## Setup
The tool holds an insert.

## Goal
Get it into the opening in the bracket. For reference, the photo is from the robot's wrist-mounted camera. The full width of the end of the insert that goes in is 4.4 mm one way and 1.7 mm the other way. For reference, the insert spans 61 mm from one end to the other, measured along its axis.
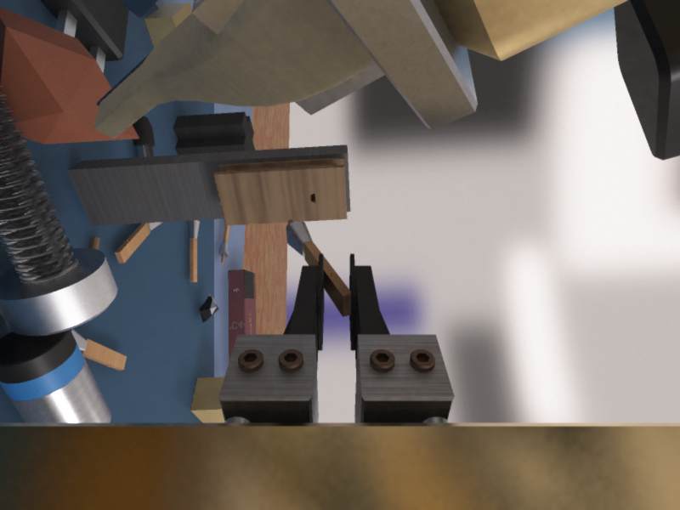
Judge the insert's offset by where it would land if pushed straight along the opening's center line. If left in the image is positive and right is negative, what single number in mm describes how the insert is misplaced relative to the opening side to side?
+8.2 mm
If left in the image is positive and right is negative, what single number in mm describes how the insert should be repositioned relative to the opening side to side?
-8.2 mm
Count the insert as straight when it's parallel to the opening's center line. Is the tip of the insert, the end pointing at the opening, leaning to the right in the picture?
No
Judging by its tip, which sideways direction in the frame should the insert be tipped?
Right
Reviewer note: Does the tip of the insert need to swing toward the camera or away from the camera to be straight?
The tip needs to swing 8° toward the camera.
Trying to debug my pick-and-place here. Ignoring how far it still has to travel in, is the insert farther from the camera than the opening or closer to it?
Farther
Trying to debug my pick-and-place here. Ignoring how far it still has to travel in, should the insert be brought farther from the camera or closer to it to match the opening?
Closer
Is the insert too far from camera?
Yes
